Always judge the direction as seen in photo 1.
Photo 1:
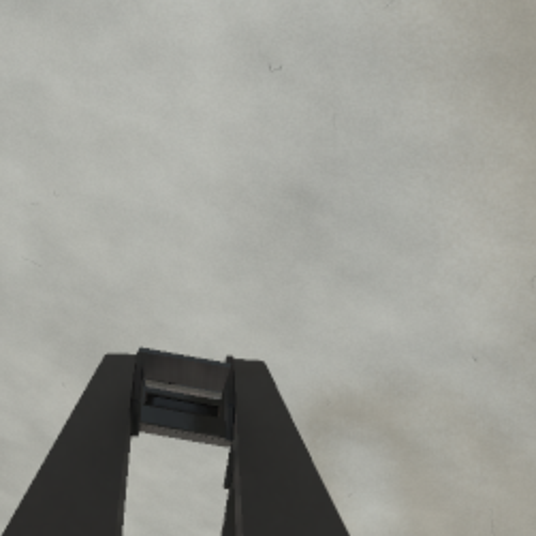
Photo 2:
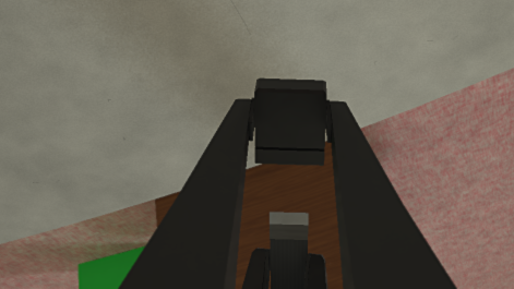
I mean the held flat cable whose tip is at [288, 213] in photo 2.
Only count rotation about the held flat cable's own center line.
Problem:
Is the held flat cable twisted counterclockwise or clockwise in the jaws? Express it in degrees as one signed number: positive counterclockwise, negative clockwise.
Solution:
-8
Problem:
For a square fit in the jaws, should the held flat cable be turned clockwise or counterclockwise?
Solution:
counterclockwise
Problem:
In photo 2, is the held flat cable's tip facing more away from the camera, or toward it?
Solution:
toward
